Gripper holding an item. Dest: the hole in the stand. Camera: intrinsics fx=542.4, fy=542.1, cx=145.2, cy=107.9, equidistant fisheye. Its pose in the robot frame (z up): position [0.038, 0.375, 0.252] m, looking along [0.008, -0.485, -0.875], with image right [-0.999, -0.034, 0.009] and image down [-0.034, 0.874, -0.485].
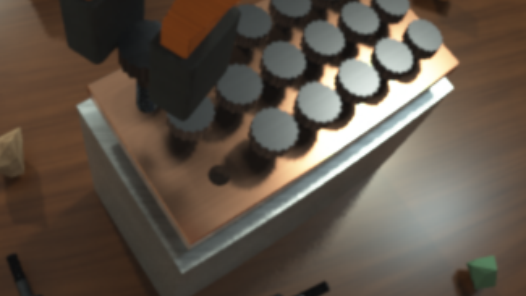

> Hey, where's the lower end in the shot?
[146, 104]
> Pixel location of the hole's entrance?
[219, 175]
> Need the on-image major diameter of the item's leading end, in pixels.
21 px
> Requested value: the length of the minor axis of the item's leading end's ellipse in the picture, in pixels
18 px
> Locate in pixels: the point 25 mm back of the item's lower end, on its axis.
[147, 53]
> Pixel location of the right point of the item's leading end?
[157, 106]
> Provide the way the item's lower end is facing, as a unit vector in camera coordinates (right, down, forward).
[-0.01, 0.48, 0.87]
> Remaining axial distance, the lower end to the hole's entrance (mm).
20.3 mm
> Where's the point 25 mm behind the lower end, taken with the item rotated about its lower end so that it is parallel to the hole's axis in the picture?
[147, 53]
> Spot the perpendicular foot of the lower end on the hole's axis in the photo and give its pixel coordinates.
[229, 147]
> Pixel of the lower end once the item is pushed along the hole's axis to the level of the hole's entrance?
[146, 136]
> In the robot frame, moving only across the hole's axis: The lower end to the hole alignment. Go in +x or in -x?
-x
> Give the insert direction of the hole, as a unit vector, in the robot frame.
[0.00, 0.00, -1.00]
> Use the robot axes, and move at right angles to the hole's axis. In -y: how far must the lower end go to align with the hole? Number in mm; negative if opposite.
-12.3
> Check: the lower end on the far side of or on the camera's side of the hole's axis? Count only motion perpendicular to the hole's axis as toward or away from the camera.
Far side
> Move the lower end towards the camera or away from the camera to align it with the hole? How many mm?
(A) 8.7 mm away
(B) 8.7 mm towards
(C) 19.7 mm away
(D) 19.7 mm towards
B
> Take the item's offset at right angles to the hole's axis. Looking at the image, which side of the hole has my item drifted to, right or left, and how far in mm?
Left, 24.2 mm
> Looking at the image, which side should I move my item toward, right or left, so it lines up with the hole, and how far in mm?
Right, 24.2 mm
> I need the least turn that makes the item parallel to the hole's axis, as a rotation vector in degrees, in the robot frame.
[0, 0, 0]
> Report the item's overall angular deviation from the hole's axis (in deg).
0°
